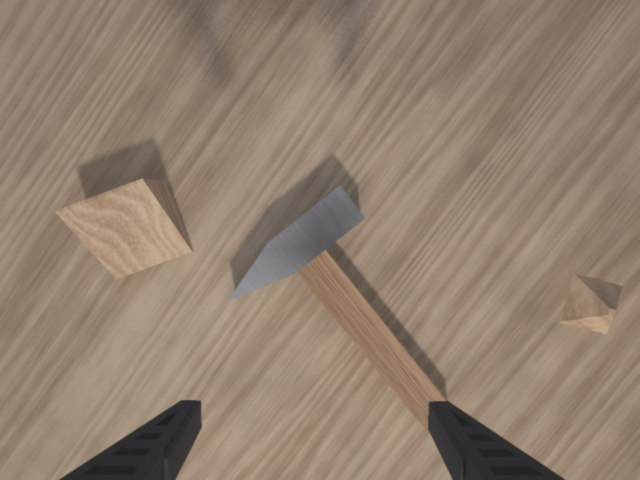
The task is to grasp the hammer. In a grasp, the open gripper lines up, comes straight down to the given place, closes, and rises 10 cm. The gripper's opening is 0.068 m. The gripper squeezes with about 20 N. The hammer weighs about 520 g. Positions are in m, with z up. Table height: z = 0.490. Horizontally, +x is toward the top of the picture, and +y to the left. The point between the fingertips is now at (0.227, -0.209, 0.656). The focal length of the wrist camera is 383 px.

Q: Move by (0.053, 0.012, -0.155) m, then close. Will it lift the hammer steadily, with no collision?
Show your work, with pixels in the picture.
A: Open fingertips: (248, 215) and (347, 216)
Their height above the table: 0.011 m
Way in: a finger hits the hammer at (351, 223).
Answer: No.

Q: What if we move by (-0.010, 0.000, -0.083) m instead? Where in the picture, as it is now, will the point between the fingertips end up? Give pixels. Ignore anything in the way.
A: (315, 343)

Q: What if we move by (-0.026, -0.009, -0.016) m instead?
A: (341, 459)
